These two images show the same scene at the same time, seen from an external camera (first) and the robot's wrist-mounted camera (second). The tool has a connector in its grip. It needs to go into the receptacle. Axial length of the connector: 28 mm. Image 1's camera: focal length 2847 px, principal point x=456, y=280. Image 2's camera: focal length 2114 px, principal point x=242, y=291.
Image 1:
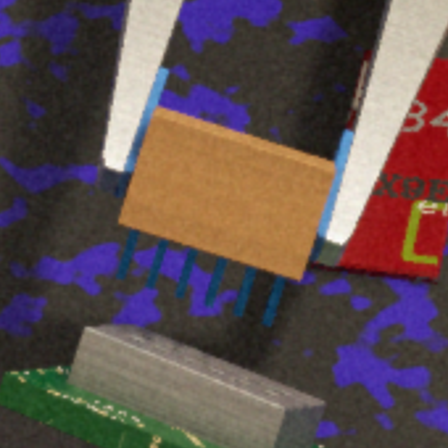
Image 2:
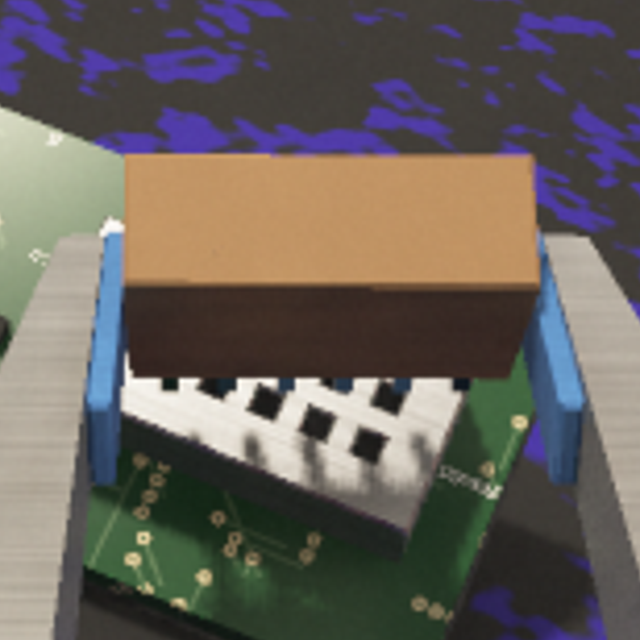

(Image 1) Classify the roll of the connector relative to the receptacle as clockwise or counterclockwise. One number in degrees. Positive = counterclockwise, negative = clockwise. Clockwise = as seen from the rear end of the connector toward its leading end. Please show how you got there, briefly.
Across its leading end, its midline runs from x=116, y=274 to x=270, y=323
Matched to the receptacle, that would run from x=125, y=271 to x=264, y=326
So it's rolled about 24° counterclockwise
=> 24
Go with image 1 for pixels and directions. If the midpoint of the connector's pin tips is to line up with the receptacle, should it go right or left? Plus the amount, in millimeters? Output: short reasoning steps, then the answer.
Leading end at x=193, y=298, receptacle at x=206, y=364
Gap along the axis ≈ 9.5 mm
Pushed straight in, it lands at x=176, y=351
Its miss has a component of 32.3 px left
Scale that way ≈ 6.0 px/mm
Offset = 32.3 / 6.0 = 5.4 mm
=> 5.4 mm right
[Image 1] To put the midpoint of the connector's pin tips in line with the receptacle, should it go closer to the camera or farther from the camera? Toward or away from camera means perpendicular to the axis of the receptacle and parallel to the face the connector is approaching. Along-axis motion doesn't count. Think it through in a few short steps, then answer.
Image 1: leading end at x=193, y=298, receptacle at x=206, y=364
Image 2: leading end at x=314, y=357, receptacle at x=252, y=369
Let g be the gap along the axis, d the offset away from image 1's camera, and s the offset to the right in image 1
s ≈ -5.4 mm
In image 1 it looks 9.7 mm out along the axis: 0.98 g + 0.18 d = 9.7
In image 2 it looks 1.2 mm out along the axis: 0.35 g - 0.94 d - 0.01 s = 1.2
Solving: g = 9.5 mm, d = 2.3 mm
=> closer
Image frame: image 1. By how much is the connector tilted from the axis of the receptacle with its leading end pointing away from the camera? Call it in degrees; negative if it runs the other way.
1
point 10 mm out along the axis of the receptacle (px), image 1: x=225, y=308
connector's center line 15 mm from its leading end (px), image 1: x=221, y=214
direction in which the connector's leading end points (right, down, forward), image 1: [-0.31, 0.94, 0.14]
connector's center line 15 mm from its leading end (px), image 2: x=322, y=289
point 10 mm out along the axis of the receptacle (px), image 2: x=253, y=329
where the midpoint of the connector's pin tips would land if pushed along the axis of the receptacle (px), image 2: x=310, y=394
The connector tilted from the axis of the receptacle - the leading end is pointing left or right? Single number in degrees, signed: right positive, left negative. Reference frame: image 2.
0
